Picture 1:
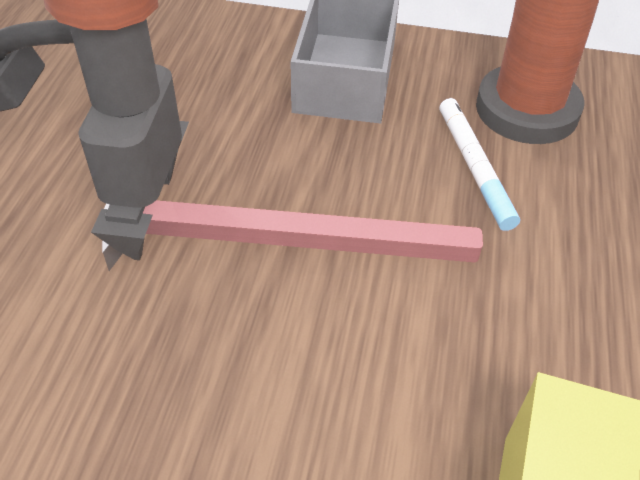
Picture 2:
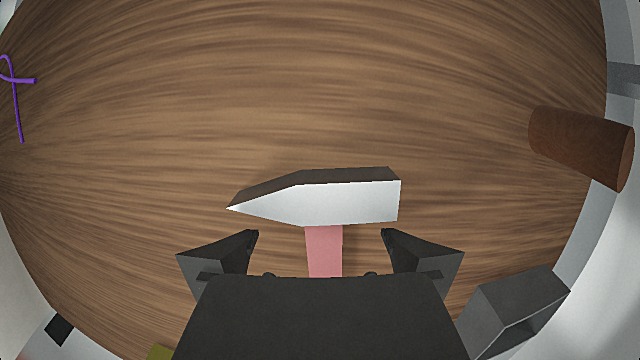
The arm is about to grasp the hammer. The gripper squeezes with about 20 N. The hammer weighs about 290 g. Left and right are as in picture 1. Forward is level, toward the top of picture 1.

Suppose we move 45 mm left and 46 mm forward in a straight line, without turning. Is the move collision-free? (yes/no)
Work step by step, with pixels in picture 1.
Path of the gripper's tip: (153, 217) to (104, 173)
Height above the table: 10 mm to 10 mm
After 15 mm, a finger hits the hammer at (118, 231).
Answer: no
